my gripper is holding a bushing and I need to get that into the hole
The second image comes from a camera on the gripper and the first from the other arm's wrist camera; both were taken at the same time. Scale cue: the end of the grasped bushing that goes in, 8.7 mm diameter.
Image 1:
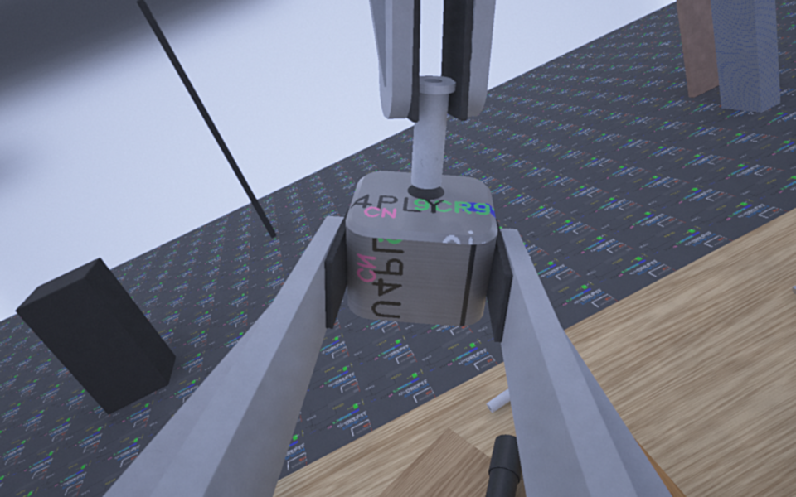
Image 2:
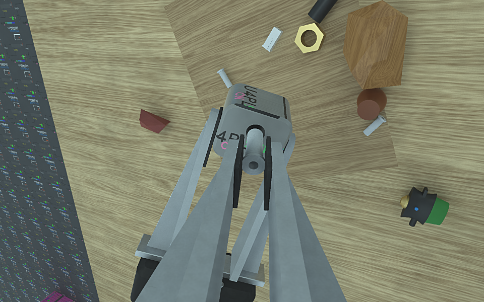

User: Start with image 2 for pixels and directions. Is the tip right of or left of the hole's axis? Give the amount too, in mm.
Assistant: Left, 0.1 mm
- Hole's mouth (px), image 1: (425, 191)
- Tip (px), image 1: (426, 182)
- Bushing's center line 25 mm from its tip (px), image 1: (432, 95)
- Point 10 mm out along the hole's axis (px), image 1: (428, 159)
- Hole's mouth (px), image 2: (255, 132)
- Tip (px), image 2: (255, 135)
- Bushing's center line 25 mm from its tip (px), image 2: (253, 160)
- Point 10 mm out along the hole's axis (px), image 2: (254, 142)
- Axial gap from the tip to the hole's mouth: 2.8 mm
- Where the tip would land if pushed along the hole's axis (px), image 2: (255, 132)
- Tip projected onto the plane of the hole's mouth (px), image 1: (425, 191)
